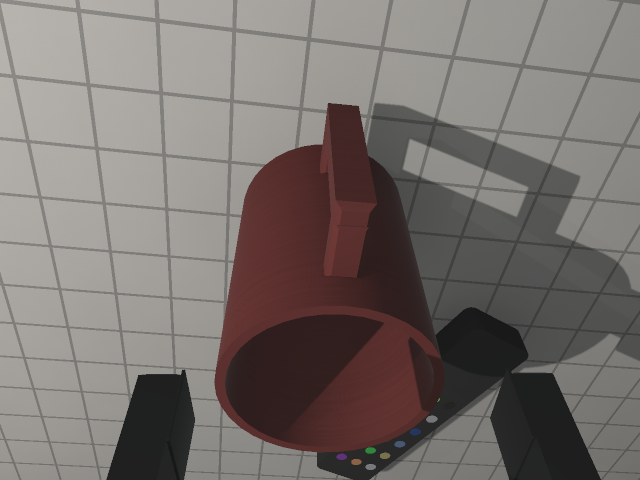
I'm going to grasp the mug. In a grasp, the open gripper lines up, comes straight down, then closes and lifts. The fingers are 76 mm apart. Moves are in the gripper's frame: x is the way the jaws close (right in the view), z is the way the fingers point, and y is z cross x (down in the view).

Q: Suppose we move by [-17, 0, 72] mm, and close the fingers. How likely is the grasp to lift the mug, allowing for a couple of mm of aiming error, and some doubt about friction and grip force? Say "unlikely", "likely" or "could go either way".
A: could go either way

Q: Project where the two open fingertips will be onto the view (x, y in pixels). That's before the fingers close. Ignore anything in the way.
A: [176, 225] and [393, 225]

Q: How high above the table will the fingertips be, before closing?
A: 62 mm
